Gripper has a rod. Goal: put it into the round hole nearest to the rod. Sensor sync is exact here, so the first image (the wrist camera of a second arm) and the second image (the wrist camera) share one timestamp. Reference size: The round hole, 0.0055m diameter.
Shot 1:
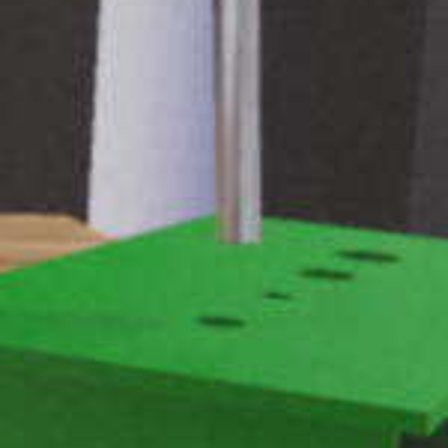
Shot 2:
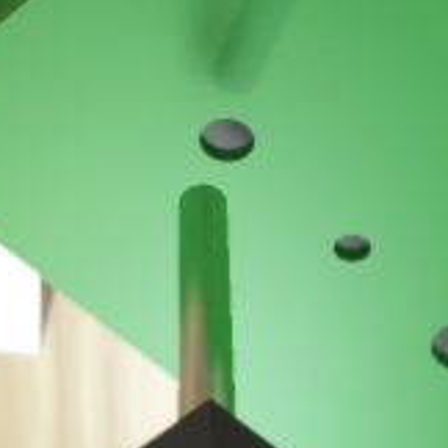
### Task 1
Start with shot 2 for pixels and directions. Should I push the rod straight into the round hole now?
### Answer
Not yet. Tilt the rod's tail end 4 deg left and 4 deg farther from the camera, pivoting on its leading end. Shift the rod 1.8 mm right and 0.7 mm closer to the camera. Then slide it straight in.
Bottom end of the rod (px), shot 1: (238, 242)
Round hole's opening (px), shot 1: (220, 322)
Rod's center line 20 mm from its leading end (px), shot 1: (235, 45)
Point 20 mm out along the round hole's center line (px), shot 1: (234, 130)
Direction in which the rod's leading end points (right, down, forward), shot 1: [0.02, 0.99, 0.17]
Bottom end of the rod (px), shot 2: (202, 202)
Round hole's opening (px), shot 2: (227, 140)
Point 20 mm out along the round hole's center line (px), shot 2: (215, 283)
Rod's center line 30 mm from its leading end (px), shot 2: (207, 445)
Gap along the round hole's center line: 8.7 mm
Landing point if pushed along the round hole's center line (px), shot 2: (208, 144)
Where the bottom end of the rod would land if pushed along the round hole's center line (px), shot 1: (232, 325)
